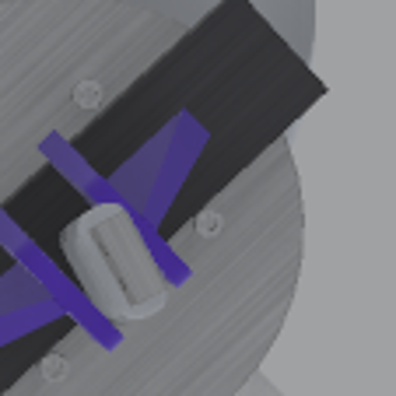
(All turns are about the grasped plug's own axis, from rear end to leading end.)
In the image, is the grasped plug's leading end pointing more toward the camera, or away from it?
toward

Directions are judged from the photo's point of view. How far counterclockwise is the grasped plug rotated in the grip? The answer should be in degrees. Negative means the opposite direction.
-15.0
